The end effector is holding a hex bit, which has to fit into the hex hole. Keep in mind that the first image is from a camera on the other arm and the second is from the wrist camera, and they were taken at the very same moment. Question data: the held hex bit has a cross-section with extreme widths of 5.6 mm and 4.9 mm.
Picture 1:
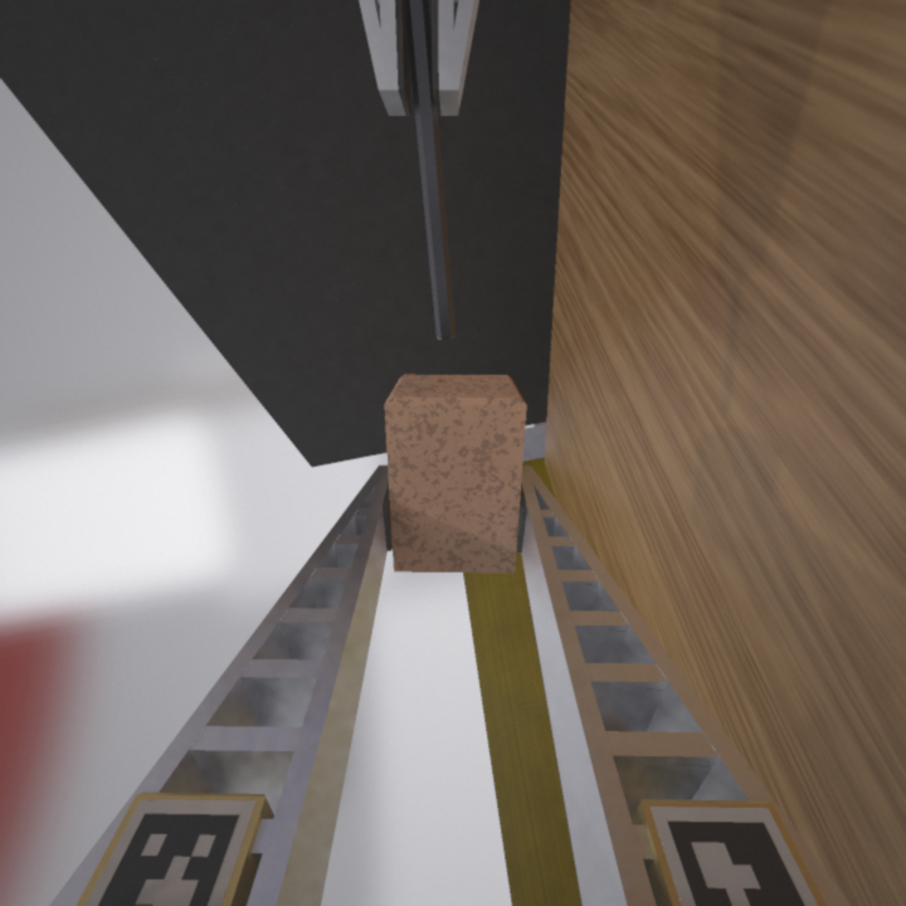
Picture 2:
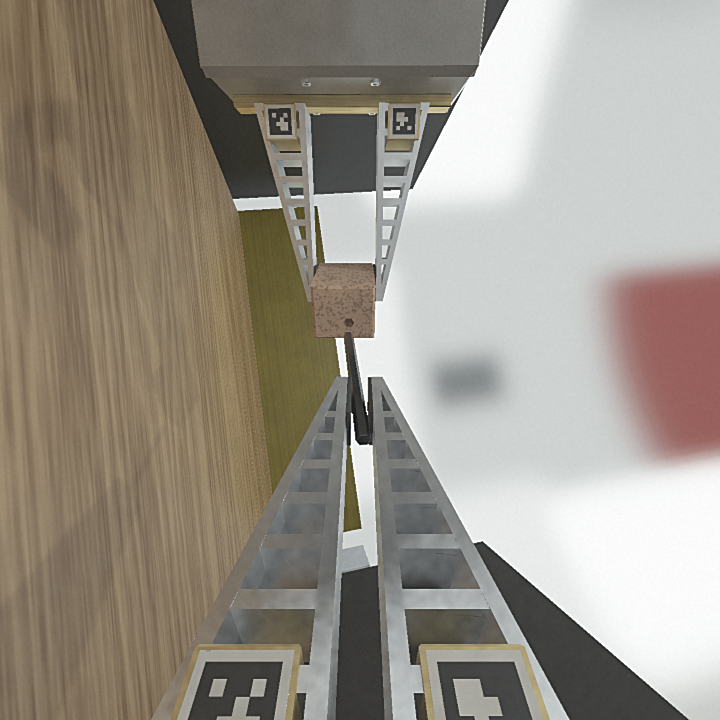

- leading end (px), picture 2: (348, 335)
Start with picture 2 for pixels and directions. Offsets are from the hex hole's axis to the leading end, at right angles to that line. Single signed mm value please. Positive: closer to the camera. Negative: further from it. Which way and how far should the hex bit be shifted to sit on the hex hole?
2.5
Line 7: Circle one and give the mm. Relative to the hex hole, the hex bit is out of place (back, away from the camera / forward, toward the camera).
Back, away from the camera, 2.5 mm
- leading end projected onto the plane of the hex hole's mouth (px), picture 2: (348, 326)
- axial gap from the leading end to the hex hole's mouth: 1.21 cm
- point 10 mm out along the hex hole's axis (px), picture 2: (348, 329)
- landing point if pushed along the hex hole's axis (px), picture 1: (446, 379)
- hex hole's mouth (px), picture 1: (446, 380)
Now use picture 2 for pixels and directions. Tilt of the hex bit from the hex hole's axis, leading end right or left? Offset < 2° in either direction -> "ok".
left
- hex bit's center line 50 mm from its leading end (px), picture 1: (428, 136)
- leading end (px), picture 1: (446, 338)
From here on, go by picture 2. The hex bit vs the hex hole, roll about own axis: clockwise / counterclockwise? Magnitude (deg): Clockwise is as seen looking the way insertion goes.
0°
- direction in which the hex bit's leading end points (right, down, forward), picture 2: [-0.09, -0.50, 0.86]
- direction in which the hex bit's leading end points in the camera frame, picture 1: [0.09, 0.93, 0.35]
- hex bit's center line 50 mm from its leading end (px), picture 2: (355, 387)
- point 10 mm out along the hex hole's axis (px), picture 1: (446, 346)
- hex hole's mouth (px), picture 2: (348, 322)
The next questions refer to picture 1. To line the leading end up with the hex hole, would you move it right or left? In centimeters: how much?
right, 0.01 cm
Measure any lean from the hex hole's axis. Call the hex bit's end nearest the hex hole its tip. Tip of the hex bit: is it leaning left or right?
Right.
